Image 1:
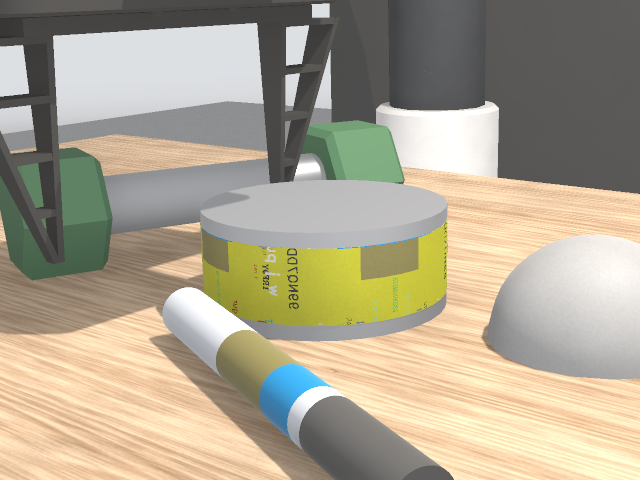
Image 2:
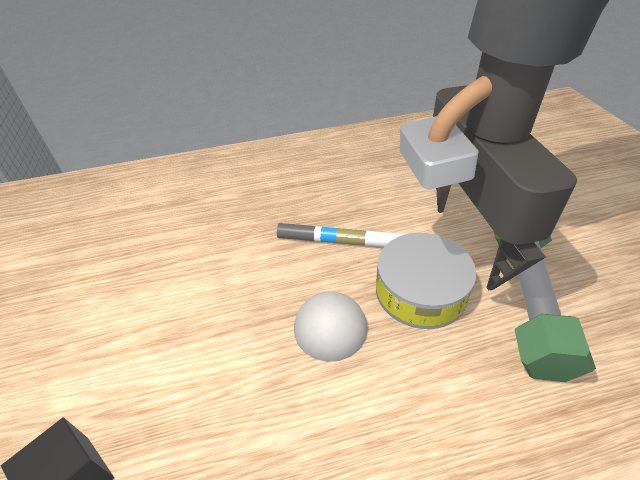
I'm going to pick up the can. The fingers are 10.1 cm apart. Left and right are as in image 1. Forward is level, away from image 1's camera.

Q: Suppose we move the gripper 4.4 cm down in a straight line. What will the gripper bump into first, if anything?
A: The table
